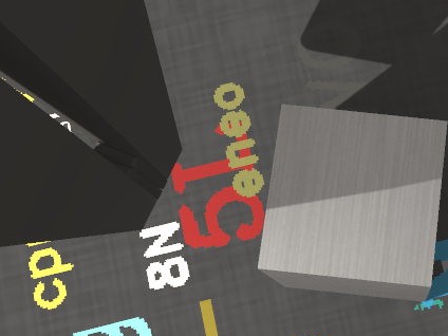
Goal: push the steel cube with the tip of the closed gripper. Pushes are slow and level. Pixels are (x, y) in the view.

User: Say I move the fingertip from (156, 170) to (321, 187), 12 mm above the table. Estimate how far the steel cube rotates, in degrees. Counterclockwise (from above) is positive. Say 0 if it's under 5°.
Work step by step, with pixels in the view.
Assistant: In the view, it goes mostly right.
The center of mass is at (359, 211). Projected to the push's height, it's at (360, 217).
The push's line passes above the center of mass.
Pushing right, above the center of mass, turns it clockwise.
Answer: -17
